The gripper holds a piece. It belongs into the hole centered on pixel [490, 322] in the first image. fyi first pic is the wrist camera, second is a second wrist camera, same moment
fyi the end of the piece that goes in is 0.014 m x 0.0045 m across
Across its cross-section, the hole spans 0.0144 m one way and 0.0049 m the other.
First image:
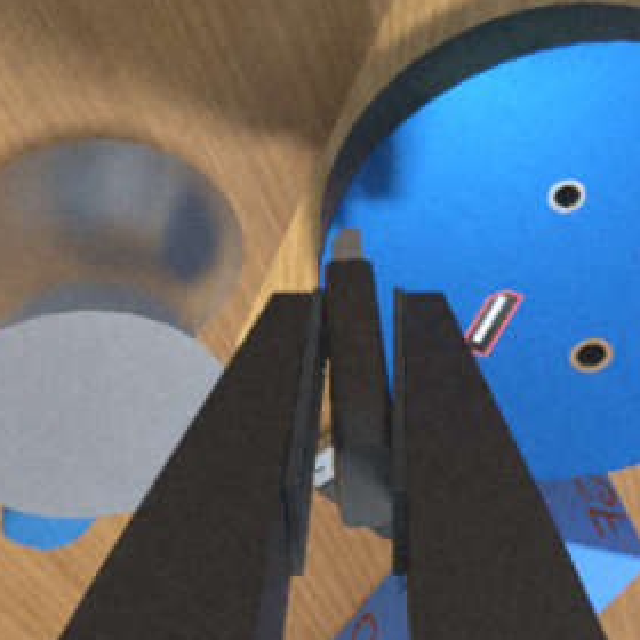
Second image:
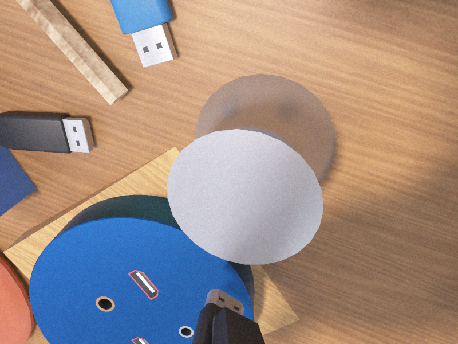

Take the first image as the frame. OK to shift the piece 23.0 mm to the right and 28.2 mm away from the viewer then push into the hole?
No. Tilt the piece's tail end 2° to the left, pivoting on its tip. Turn it 24° clockwise, as seen from its tail end. Then make that move, and slide it straight in.
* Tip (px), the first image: [346, 264]
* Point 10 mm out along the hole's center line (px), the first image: [498, 357]
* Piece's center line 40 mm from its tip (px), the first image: [364, 467]
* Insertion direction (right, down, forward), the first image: [-0.06, -0.47, 0.88]
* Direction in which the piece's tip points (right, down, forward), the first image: [-0.10, -0.49, 0.87]
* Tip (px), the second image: [227, 299]
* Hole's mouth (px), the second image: [145, 284]
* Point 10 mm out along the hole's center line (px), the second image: [137, 301]
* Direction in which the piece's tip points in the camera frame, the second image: [0.12, -0.41, 0.90]
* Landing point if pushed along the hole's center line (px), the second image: [230, 271]
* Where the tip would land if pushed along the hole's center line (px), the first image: [345, 212]
